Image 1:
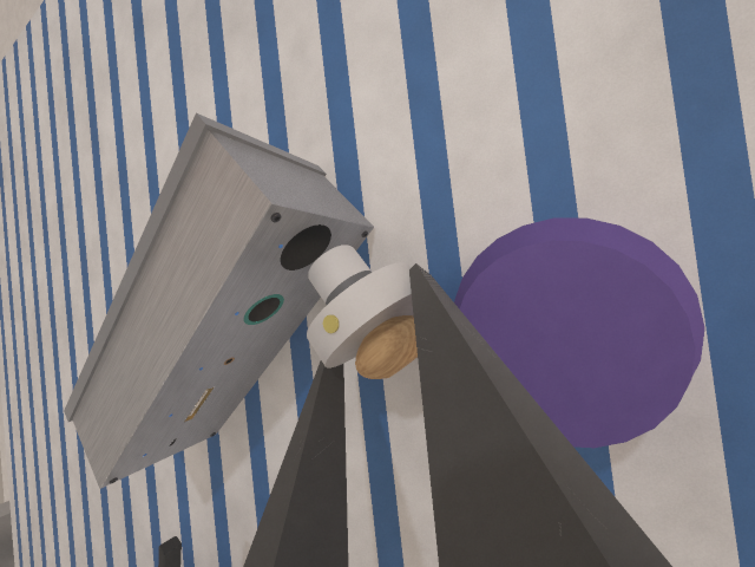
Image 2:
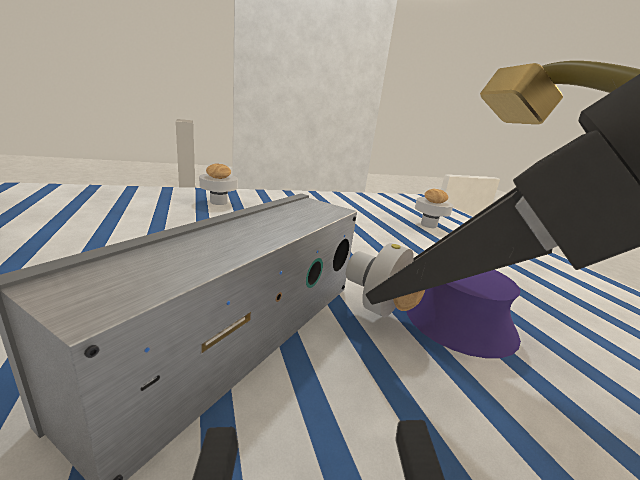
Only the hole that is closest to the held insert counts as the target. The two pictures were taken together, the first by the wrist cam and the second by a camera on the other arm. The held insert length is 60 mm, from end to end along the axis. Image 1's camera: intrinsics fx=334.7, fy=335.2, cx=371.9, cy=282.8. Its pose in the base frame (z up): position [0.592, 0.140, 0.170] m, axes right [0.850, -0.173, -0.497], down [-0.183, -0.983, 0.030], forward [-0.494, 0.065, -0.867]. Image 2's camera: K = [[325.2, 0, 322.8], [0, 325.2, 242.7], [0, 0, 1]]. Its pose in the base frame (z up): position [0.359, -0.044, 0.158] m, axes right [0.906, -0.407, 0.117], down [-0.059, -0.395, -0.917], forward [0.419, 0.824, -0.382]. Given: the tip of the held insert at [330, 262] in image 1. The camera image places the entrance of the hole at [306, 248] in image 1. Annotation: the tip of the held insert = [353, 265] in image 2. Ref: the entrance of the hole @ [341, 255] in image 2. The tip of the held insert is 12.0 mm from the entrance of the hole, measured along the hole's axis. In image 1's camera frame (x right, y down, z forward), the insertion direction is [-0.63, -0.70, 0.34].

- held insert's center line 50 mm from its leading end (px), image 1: [391, 347]
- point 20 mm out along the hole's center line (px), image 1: [331, 276]
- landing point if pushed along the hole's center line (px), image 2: [341, 260]
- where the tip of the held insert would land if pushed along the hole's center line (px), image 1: [316, 246]
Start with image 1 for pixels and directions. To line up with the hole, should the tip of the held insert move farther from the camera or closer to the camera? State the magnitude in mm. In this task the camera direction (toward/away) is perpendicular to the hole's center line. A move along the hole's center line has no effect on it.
closer, 4.6 mm
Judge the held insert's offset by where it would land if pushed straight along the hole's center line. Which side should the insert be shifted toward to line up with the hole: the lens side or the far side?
the lens side
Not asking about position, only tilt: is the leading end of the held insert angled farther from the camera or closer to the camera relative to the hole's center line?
closer
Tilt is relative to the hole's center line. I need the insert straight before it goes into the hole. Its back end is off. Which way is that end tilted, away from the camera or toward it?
Away from the camera.
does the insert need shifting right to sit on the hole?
no
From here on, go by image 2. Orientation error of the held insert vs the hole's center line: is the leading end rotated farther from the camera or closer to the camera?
farther
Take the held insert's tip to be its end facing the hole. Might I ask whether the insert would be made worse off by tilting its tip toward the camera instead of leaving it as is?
No
